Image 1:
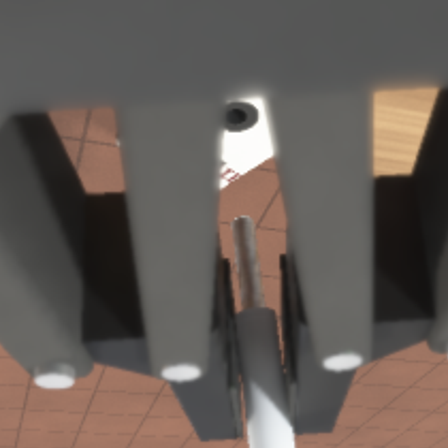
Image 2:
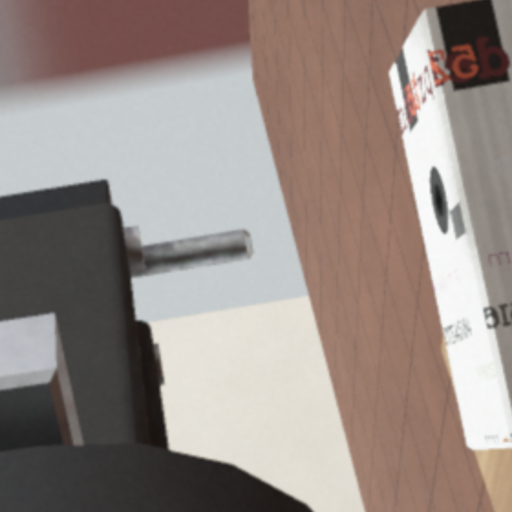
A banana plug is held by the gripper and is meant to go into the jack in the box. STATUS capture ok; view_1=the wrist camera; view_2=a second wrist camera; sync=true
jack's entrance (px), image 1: (235, 116)
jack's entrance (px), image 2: (439, 200)
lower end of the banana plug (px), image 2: (251, 243)
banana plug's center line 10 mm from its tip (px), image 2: (174, 255)
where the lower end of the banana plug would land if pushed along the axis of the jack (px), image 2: (444, 210)
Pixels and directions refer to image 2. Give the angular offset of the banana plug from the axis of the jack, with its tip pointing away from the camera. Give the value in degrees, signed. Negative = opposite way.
-7
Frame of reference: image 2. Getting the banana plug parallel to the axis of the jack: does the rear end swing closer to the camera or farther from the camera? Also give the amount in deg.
closer, 7°
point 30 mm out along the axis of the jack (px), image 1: (243, 252)
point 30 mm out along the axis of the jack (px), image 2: (208, 239)
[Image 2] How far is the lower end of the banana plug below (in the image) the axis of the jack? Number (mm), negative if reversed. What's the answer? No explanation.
+1.4
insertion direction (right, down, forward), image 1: [-0.07, -0.90, 0.42]
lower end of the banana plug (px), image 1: (242, 219)
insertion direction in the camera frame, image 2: [0.98, -0.17, -0.07]
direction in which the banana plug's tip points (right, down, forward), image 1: [-0.13, -0.94, 0.33]
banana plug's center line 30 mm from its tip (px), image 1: (263, 383)
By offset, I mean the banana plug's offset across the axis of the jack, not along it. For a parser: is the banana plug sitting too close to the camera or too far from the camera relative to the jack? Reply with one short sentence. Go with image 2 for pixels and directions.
It is too close to the camera.
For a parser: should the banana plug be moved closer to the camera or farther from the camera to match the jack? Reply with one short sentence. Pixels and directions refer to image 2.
It should be moved farther from the camera.
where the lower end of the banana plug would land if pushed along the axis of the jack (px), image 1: (235, 107)
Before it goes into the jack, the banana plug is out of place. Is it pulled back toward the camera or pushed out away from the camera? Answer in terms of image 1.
Pulled back
